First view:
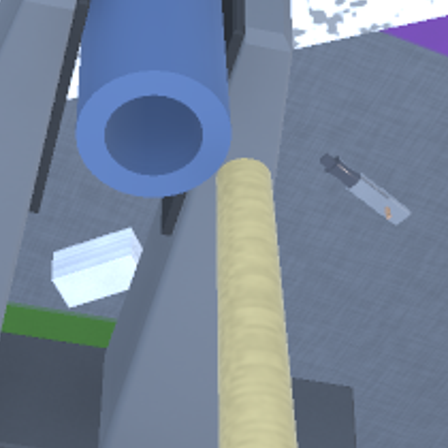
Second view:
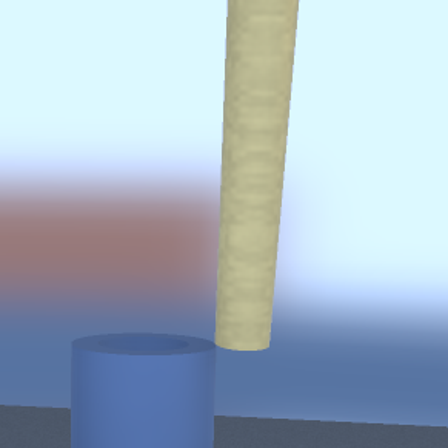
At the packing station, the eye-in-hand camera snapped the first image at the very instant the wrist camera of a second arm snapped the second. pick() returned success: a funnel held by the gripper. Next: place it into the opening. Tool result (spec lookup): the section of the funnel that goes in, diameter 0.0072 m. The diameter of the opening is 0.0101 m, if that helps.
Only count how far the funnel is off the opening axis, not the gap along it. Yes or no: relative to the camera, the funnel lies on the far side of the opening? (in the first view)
Yes

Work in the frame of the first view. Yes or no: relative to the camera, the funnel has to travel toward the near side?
Yes

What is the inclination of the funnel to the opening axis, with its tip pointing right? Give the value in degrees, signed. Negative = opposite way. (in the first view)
+1

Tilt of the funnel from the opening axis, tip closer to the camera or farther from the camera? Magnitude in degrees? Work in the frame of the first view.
closer, 5°

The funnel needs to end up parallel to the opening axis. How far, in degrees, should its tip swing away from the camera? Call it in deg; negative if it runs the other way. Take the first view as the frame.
+5

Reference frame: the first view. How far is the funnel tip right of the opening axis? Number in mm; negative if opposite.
+9.1

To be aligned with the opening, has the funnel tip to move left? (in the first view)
yes
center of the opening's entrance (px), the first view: [153, 136]
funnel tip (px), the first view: [243, 178]
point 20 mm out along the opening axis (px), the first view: [154, 265]
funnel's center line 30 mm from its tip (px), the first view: [255, 405]
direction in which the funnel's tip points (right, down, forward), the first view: [0.01, -0.75, 0.66]
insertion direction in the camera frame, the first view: [0.00, -0.69, 0.73]
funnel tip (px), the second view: [241, 344]
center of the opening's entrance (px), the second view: [143, 343]
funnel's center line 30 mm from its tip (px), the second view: [259, 51]
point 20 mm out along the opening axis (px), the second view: [146, 158]
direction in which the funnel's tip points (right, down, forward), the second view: [-0.01, 0.96, 0.27]
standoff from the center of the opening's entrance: 0.4 mm
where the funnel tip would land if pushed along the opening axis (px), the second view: [241, 347]
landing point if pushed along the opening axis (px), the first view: [243, 176]
